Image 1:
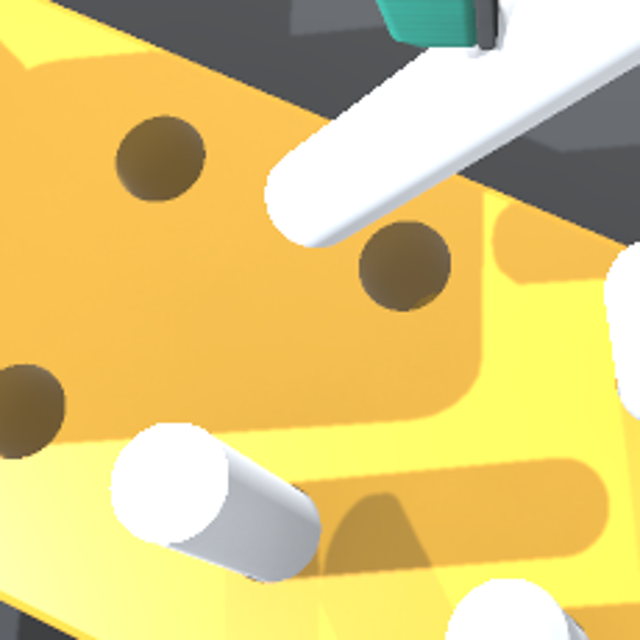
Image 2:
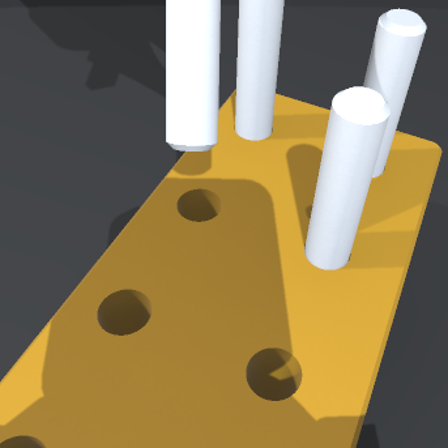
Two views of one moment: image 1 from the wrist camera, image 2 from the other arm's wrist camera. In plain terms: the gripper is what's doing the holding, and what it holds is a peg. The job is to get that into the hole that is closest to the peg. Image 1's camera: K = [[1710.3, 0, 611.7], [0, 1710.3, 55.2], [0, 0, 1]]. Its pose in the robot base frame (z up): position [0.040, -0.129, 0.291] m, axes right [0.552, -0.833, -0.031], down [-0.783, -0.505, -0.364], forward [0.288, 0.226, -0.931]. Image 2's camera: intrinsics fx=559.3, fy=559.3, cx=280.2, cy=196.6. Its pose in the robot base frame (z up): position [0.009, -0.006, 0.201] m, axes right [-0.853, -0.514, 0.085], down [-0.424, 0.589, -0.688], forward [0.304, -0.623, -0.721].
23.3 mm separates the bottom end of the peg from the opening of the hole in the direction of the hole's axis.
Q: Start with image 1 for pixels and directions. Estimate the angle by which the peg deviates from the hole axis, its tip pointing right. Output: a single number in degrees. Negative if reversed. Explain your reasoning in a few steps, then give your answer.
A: Tip at (309, 201)
50 mm back along its center line: (547, 42)
If it were straight, that would be at (176, 8)
The difference has a component of 353.6 px right
At about 13.17 px/mm, that's 353.6 / 13.17 = 26.8 mm
Its upper end leans asin(26.8 / 50) = 32° that way, so its tip points left
Final answer: -32
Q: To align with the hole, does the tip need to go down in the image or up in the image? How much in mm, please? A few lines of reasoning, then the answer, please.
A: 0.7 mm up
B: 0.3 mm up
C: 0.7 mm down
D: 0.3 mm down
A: Tip at (309, 201), hole at (404, 265)
Gap along the axis ≈ 23.3 mm
Pushed straight in, it lands at (349, 260)
Its miss has a component of 5.6 px up in the image
Scale that way ≈ 8.61 px/mm
Offset = 5.6 / 8.61 = 0.7 mm
Final answer: C
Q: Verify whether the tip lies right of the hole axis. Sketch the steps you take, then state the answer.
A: Tip at (309, 201), hole at (404, 265)
Gap along the axis ≈ 23.3 mm
Pushed straight in, it lands at (349, 260)
Its miss has a component of 55.6 px left
Scale that way ≈ 8.78 px/mm
Offset = 55.6 / 8.78 = 6.3 mm
Final answer: No
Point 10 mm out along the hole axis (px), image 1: (391, 242)
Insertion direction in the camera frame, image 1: [0.03, 0.36, 0.93]
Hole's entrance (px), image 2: (199, 204)
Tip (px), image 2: (192, 148)
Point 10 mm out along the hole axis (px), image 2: (198, 174)
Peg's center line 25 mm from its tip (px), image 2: (193, 16)
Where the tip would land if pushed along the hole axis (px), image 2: (195, 225)
